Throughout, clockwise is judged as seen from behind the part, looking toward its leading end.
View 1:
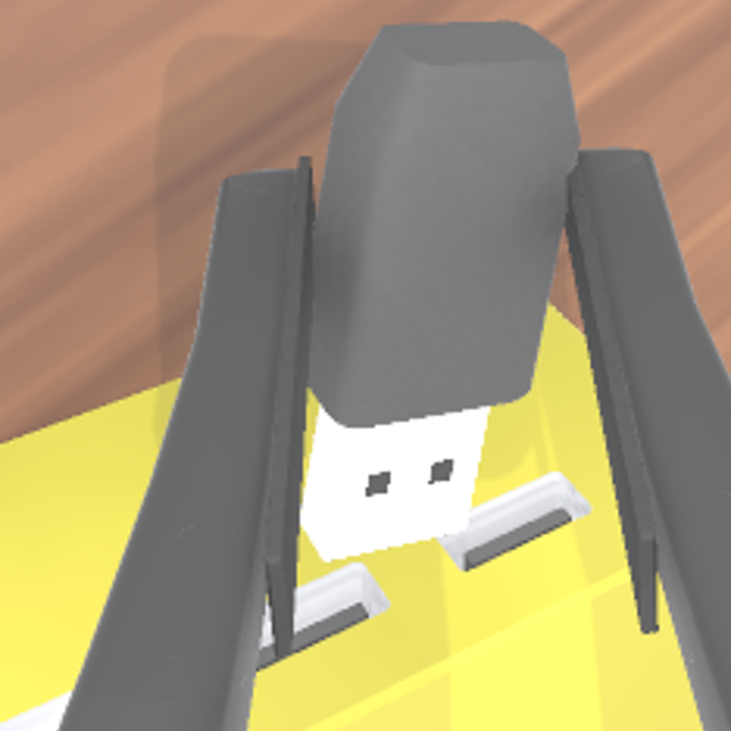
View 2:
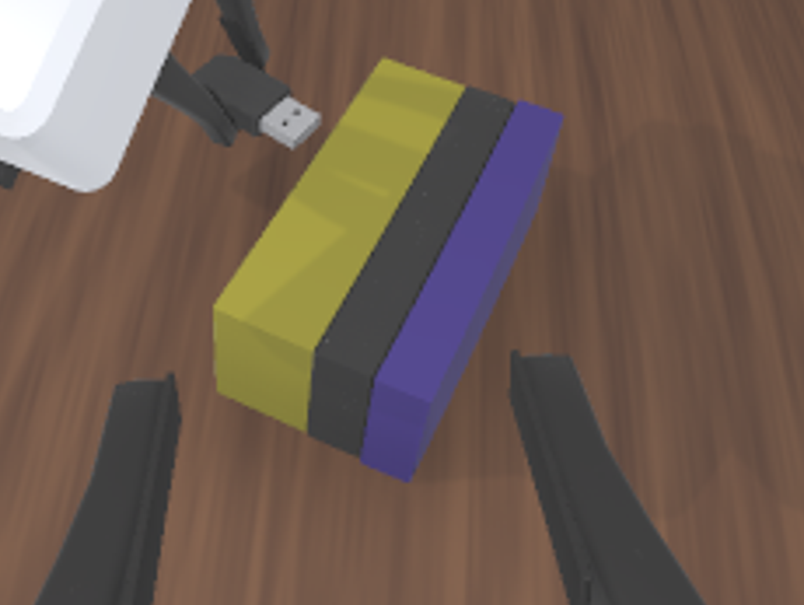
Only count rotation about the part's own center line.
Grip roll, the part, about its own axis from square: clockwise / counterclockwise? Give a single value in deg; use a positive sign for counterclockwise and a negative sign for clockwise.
28
